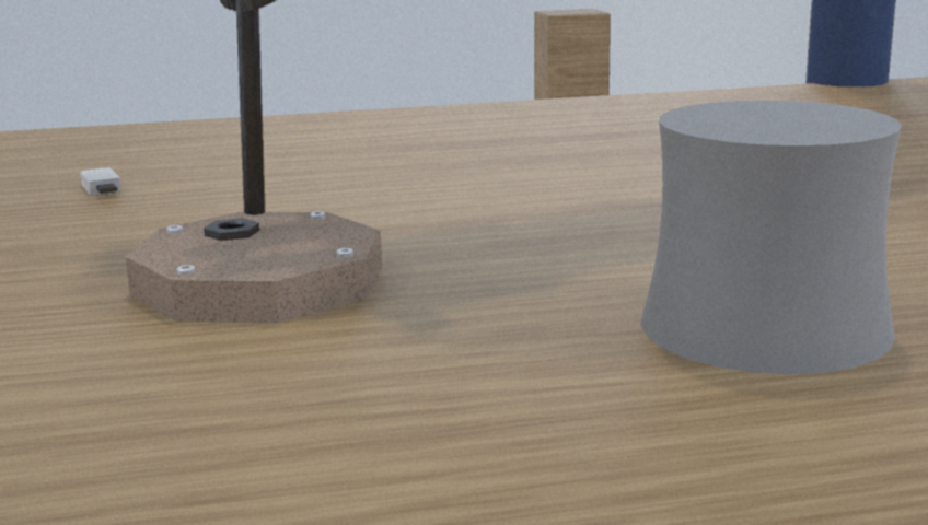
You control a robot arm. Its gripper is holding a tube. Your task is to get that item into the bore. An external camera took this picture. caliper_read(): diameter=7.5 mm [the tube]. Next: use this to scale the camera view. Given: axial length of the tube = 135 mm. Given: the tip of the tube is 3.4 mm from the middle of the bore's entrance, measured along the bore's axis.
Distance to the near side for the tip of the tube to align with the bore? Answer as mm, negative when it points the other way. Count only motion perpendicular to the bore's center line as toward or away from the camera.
3.1

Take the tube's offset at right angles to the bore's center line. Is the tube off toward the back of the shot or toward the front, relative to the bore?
Toward the back

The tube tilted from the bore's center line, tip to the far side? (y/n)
Yes

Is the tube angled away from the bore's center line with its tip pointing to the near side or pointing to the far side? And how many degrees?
6 degrees to the far side

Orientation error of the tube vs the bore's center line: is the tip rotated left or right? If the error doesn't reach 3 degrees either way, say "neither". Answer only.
neither

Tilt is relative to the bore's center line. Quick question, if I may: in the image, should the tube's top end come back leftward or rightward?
It should come back 2° leftward.

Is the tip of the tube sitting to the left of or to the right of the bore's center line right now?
Right

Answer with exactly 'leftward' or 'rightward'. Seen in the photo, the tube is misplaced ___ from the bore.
rightward

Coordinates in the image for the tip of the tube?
(254, 211)

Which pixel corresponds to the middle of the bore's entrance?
(231, 225)

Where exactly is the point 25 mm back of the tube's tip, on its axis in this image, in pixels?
(252, 142)

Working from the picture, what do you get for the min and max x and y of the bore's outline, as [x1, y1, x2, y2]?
[218, 221, 244, 228]

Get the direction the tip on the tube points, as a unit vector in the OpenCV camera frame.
[-0.04, 0.92, 0.39]

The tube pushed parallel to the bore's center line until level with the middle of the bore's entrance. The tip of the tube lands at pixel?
(255, 221)

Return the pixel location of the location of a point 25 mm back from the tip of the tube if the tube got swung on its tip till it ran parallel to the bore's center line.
(249, 140)

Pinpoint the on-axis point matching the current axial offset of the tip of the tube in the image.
(230, 215)
